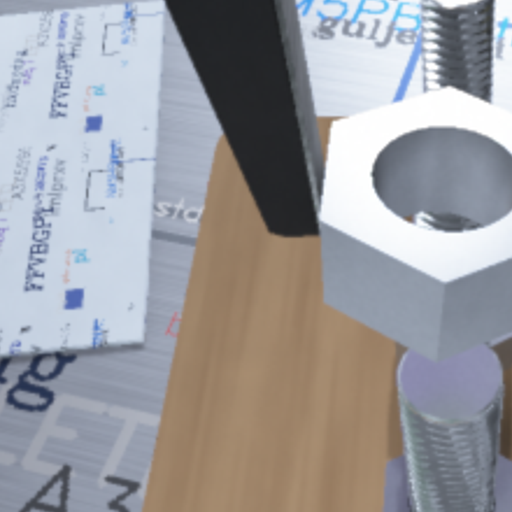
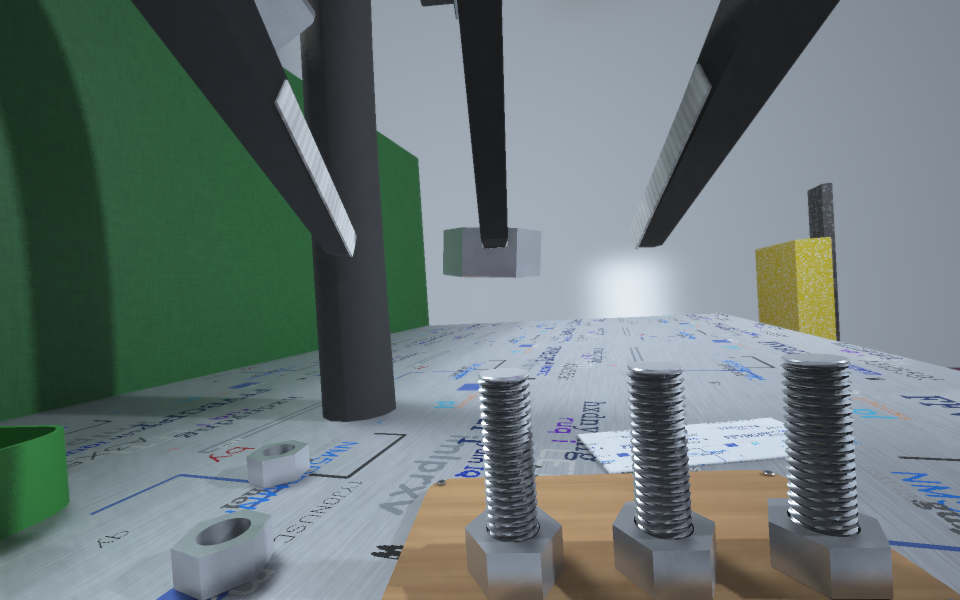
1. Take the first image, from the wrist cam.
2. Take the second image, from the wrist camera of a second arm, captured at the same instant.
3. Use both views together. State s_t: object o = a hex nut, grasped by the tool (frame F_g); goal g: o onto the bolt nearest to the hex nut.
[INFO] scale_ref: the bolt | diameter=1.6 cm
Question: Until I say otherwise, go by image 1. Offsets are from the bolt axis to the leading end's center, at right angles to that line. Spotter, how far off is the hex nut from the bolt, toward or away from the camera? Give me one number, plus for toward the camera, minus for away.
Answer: +2 mm
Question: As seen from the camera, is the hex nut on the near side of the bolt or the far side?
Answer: near
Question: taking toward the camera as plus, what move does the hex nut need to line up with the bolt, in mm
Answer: -2 mm
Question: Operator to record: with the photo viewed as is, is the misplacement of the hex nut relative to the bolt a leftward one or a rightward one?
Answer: Leftward
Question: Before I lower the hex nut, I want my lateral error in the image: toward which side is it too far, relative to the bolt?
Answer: The left.
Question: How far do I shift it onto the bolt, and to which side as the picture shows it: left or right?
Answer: 1 mm to the right
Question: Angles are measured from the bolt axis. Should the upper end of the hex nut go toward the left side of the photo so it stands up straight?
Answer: Yes
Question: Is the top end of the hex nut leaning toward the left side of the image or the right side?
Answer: Right side
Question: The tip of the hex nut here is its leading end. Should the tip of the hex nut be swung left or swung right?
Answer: It should be swung right.
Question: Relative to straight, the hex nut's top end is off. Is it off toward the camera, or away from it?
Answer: away
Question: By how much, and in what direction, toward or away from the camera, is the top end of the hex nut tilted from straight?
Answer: 5° away from the camera
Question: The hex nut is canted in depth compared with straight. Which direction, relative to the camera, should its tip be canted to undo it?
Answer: Away from the camera
